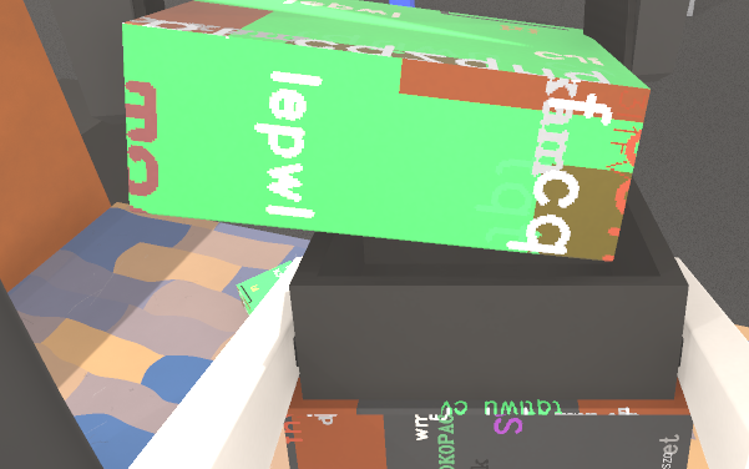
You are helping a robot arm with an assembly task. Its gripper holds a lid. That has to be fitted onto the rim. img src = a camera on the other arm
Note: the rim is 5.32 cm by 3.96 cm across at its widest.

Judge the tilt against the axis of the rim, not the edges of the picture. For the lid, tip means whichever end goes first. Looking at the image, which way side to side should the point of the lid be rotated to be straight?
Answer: Right
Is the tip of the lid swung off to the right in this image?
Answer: No.
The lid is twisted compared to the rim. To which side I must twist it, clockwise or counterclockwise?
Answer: Clockwise
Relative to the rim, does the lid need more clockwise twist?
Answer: Yes.
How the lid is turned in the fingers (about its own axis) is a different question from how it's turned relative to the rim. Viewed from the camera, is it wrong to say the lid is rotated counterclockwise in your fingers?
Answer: Yes
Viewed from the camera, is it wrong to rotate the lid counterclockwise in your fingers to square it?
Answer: No
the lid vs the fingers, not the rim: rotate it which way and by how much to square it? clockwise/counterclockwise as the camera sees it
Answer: counterclockwise, 14°
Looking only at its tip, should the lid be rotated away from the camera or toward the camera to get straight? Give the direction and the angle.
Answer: Away from the camera, 2°
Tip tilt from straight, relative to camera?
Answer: 2° toward the camera.
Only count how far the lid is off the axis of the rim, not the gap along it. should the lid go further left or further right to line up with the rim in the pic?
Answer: further right
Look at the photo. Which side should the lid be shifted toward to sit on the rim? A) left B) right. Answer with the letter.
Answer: B
